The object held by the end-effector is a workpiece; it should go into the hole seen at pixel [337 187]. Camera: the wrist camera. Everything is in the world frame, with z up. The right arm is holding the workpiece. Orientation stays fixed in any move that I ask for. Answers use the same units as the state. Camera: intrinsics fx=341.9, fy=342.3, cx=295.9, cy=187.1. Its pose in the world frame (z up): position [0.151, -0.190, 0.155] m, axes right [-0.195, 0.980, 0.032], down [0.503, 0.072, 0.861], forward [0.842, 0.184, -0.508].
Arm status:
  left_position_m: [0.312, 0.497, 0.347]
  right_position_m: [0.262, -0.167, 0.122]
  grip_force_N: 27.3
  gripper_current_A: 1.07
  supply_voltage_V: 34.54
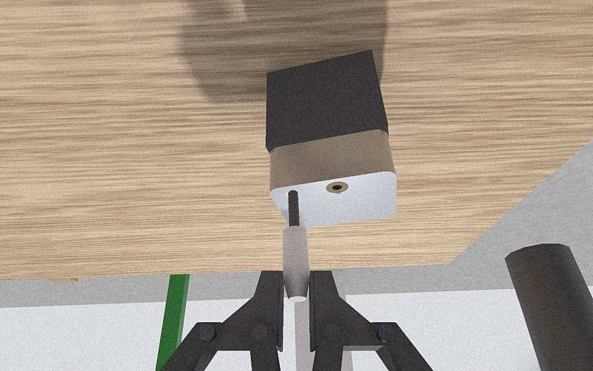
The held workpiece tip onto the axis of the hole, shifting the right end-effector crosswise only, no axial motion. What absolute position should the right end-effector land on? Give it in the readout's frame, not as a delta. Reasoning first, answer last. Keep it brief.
Now at [0.262, -0.167, 0.122]
Move by [0.009, 0.022, 0.000]
x: 0.262 + 0.009 = 0.271
y: -0.167 + 0.022 = -0.145
z: 0.122 + 0.000 = 0.122
So: [0.271, -0.145, 0.122]
